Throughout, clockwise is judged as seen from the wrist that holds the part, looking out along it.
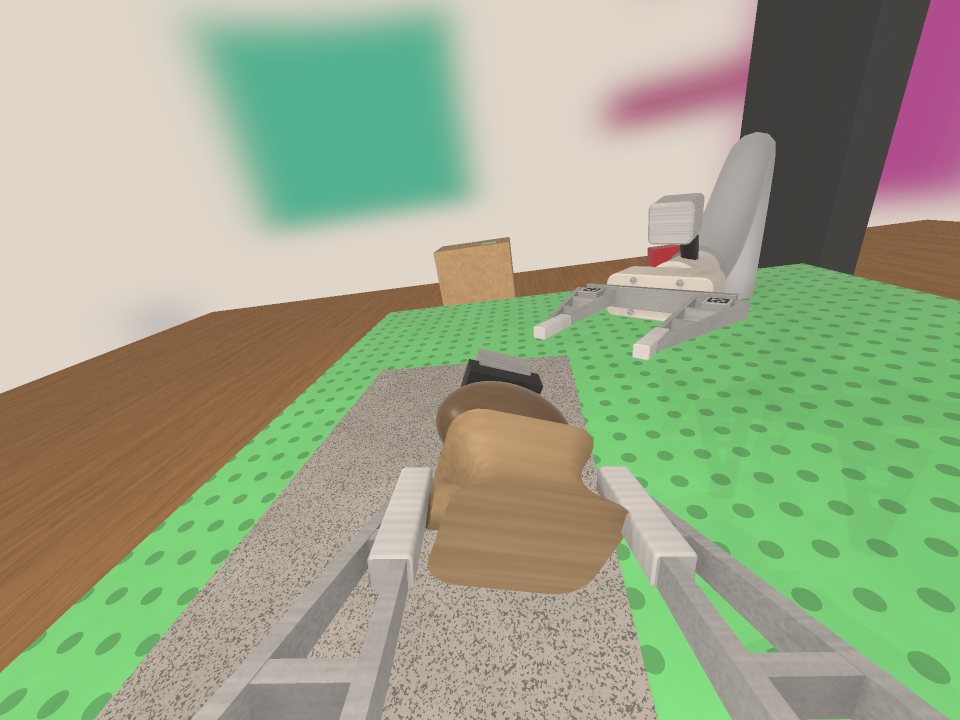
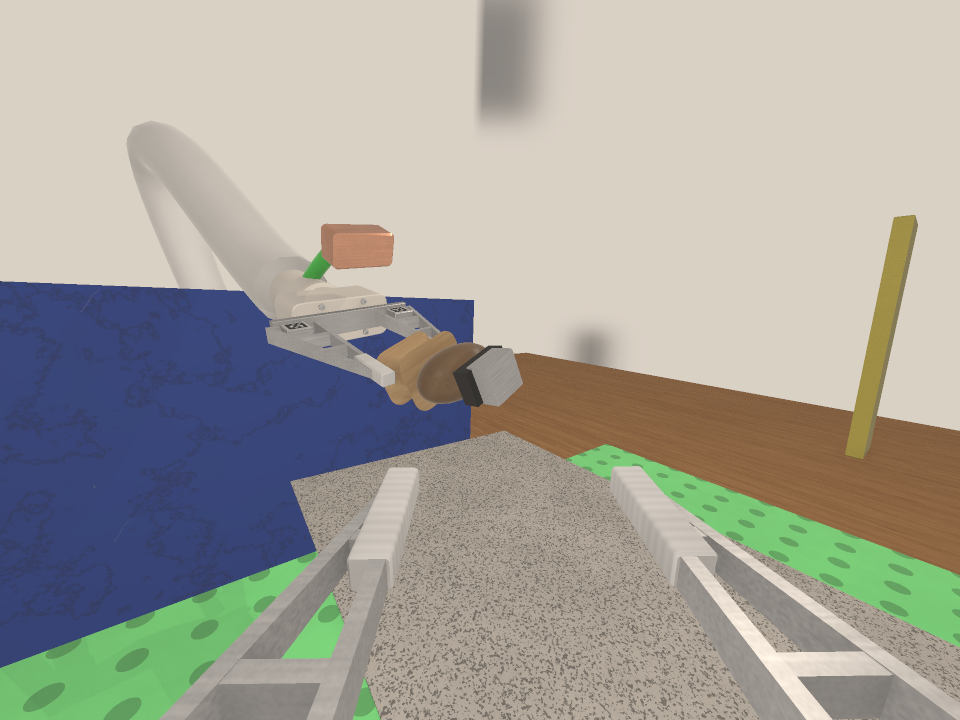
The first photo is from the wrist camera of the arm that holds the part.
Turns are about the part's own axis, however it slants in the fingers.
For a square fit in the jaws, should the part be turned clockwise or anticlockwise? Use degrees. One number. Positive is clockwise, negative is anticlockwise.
-16
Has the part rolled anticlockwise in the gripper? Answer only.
no
